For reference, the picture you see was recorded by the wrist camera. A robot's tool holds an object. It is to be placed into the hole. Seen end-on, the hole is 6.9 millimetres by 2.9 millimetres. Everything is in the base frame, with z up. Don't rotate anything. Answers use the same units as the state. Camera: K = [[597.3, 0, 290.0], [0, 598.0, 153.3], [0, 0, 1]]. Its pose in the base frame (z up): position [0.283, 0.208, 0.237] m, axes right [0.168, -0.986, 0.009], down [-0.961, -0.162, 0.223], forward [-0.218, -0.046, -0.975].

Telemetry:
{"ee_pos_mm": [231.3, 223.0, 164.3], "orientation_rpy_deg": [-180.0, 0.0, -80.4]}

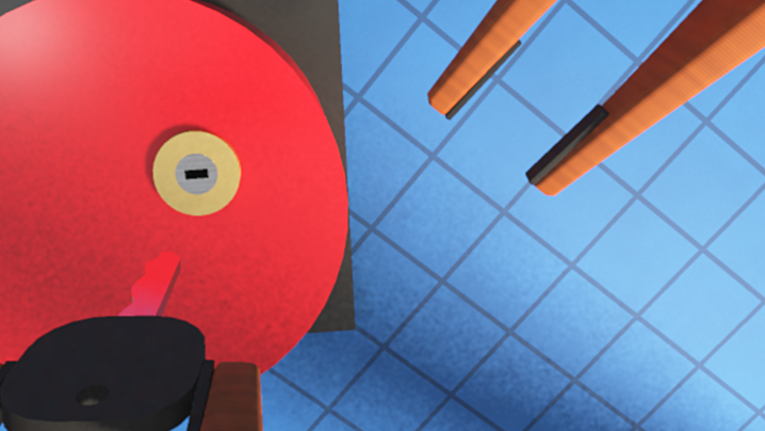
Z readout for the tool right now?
164.3 mm

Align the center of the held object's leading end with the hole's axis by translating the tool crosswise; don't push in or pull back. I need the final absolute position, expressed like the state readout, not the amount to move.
[232.7, 225.7, 164.3]
